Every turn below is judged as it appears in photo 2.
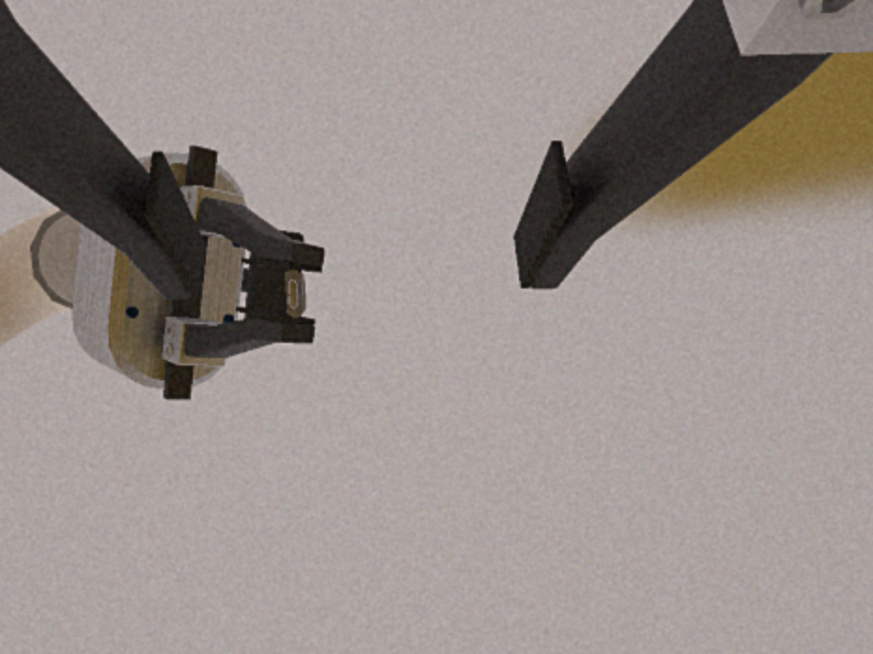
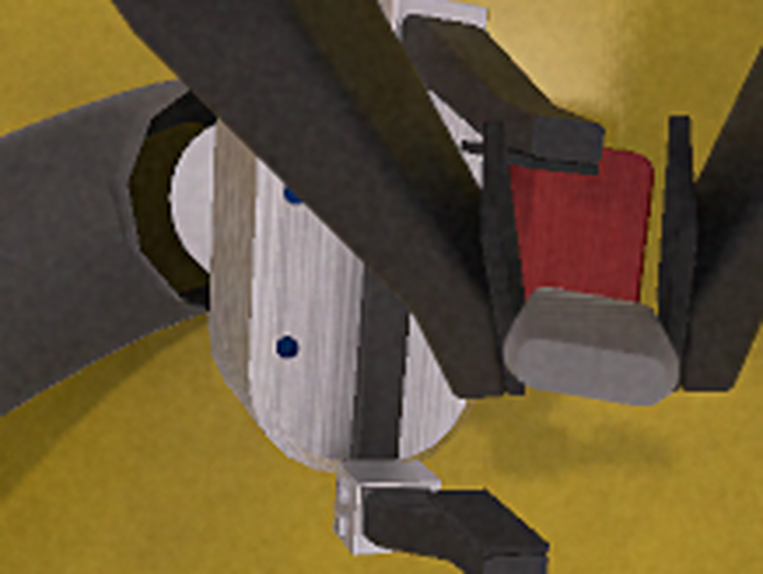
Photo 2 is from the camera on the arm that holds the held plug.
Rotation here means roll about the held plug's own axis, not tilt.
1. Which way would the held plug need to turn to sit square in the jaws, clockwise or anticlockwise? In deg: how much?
Anticlockwise, 11 deg

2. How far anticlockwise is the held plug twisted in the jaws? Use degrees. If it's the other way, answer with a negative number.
-11
